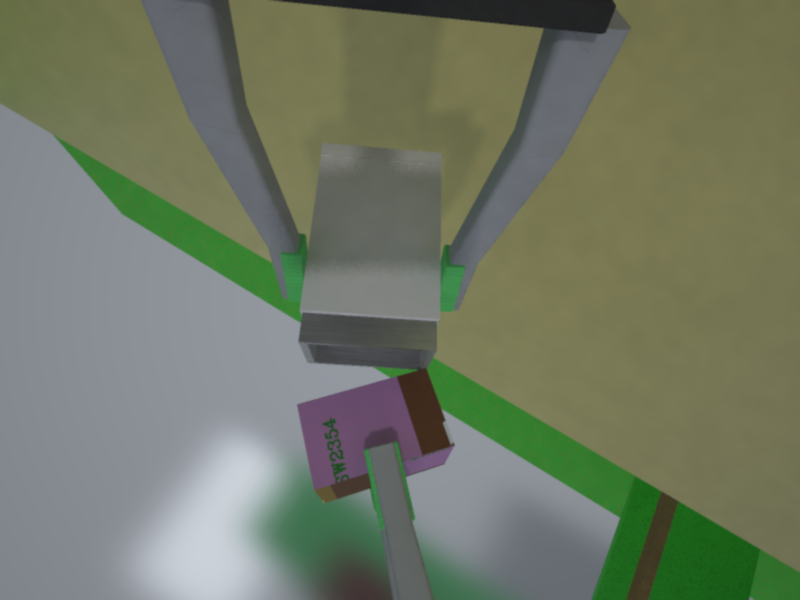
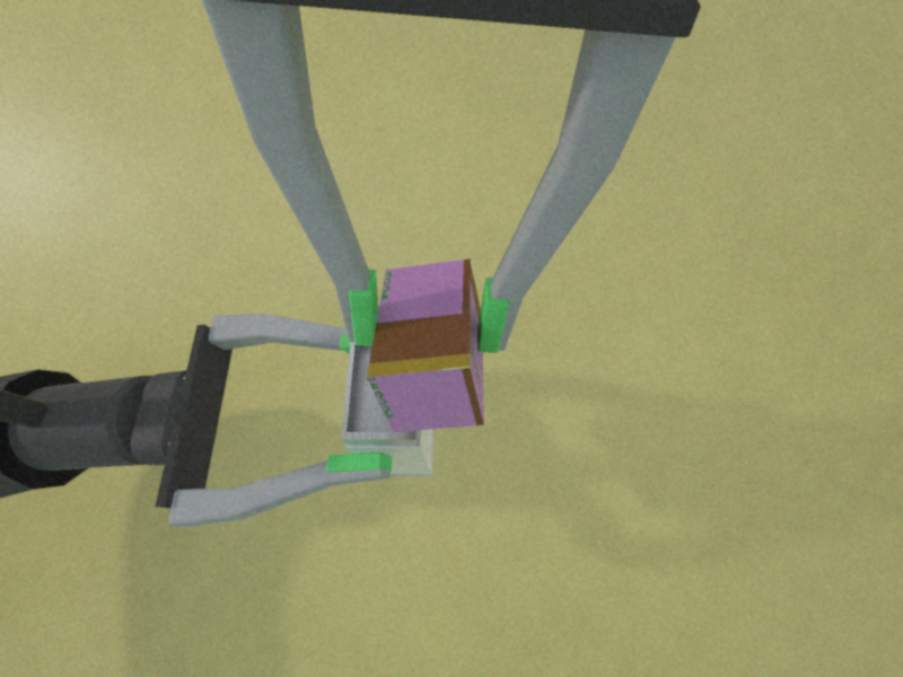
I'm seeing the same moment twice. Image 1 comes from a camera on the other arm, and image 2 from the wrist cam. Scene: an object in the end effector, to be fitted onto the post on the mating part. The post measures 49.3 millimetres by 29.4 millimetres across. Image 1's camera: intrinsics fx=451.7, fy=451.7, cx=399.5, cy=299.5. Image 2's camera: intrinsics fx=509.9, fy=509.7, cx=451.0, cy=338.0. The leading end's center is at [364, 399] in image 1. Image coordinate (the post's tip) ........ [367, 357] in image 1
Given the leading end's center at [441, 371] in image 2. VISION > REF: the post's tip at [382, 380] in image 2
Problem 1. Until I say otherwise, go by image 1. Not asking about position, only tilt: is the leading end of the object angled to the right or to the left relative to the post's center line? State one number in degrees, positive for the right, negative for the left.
-19

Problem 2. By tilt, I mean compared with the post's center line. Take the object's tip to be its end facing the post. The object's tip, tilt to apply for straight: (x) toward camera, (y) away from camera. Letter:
x

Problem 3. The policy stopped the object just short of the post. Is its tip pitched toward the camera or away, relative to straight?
Its tip is pitched away from the camera.

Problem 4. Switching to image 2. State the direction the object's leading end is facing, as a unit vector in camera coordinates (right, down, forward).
[0.18, 0.67, 0.72]

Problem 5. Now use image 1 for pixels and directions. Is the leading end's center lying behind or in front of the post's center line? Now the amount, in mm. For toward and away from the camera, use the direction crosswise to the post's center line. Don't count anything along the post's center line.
behind, 24.9 mm

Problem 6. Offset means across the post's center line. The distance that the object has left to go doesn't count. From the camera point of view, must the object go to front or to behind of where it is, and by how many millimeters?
To front, 24.9 mm

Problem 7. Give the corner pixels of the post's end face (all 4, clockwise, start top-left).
[298, 341], [436, 350], [426, 370], [307, 363]

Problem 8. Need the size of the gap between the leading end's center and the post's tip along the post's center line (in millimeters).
11.7 mm

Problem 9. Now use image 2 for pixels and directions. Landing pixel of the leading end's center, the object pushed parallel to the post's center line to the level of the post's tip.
[442, 380]

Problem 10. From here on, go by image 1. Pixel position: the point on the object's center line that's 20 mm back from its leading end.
[377, 445]

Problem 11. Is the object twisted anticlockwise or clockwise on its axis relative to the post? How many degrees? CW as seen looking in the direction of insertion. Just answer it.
anticlockwise, 1°

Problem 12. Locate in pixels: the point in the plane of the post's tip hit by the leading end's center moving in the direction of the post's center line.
[366, 372]

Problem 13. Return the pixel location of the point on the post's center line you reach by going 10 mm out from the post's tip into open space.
[365, 383]

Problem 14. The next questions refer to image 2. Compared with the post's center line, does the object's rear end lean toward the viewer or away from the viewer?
away

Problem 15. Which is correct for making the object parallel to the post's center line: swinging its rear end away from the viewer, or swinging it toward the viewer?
toward
